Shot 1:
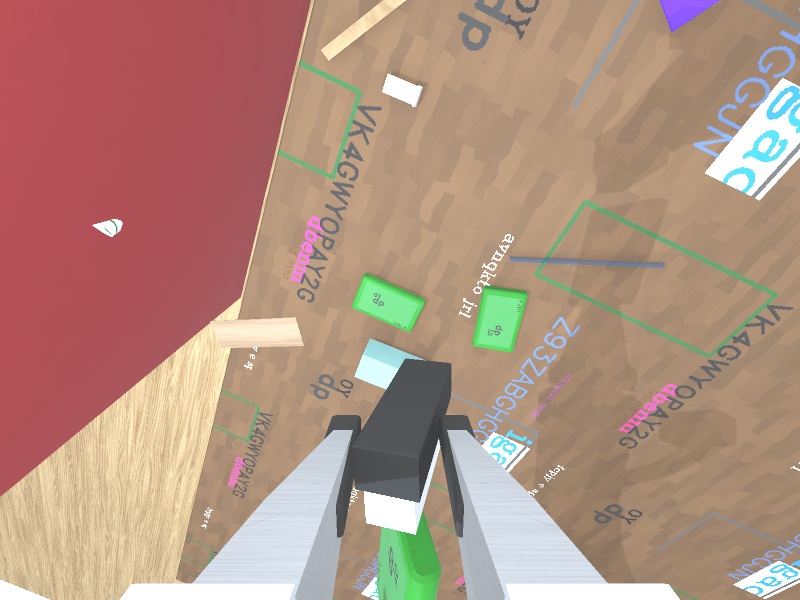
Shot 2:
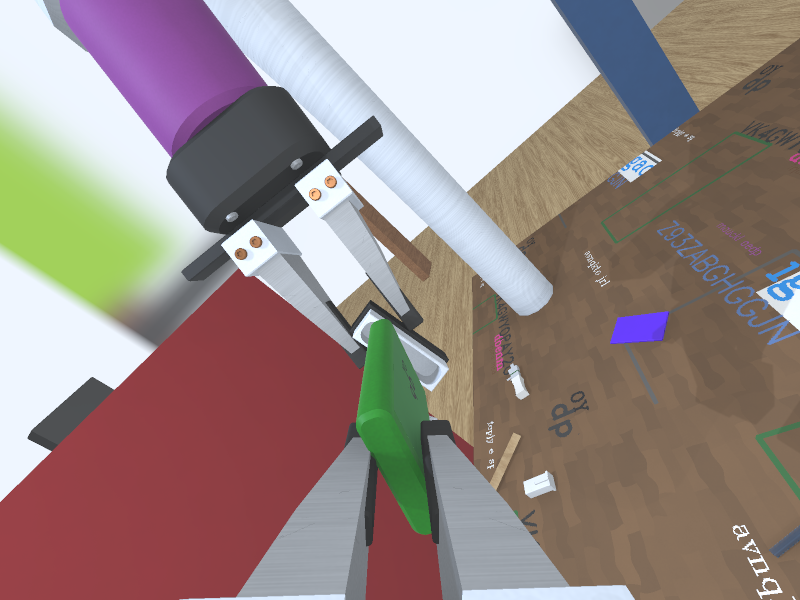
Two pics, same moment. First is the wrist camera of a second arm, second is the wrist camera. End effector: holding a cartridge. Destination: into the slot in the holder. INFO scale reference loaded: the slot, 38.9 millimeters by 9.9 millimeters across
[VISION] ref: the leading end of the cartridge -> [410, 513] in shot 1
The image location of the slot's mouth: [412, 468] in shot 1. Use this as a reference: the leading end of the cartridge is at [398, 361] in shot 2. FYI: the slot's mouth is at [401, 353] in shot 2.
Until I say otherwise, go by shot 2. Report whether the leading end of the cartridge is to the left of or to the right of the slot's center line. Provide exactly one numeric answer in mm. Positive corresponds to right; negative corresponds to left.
-1.7

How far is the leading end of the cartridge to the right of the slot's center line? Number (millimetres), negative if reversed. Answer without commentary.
-1.7

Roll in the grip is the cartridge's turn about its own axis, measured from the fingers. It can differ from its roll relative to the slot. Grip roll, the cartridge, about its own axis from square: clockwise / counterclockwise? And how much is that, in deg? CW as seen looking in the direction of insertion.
23° counterclockwise

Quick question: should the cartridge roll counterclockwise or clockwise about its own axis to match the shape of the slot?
Counterclockwise

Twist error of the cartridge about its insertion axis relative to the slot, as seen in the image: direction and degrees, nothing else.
clockwise 29°

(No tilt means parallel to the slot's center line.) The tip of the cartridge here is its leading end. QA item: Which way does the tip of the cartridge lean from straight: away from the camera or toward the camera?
The tip leans 8° toward the camera.

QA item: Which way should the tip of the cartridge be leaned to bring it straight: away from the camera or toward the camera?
The tip should be leaned 8° away from the camera.

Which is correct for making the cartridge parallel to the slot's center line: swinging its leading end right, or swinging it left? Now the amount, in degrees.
3° left

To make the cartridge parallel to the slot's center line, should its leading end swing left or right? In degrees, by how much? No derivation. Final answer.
3° left
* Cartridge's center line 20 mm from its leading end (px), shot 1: [405, 557]
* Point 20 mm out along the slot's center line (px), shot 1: [413, 522]
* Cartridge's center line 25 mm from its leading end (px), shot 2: [399, 396]
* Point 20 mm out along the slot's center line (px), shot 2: [404, 369]
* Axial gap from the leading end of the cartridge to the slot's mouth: 14.0 mm
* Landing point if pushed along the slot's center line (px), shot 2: [396, 350]
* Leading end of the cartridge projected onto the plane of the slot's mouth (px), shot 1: [409, 474]
